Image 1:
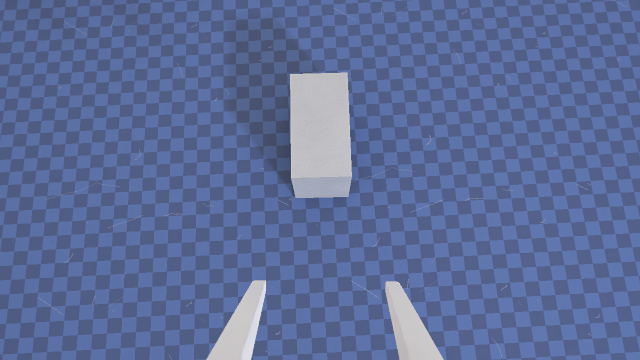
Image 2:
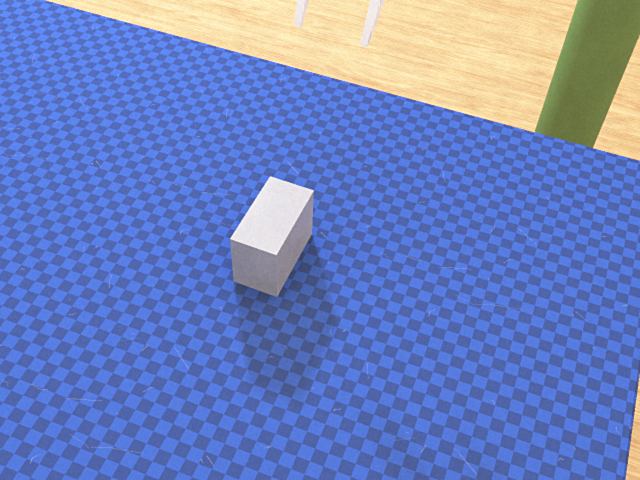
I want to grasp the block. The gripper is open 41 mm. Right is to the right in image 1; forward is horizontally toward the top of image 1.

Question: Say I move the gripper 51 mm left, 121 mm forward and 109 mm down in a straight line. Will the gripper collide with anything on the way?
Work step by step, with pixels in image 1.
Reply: Path of the gripper's tip: (325, 285) to (241, 97)
Height above the table: 120 mm to 11 mm
After 119 mm, a finger hits the block at (302, 137).
Answer: Yes.
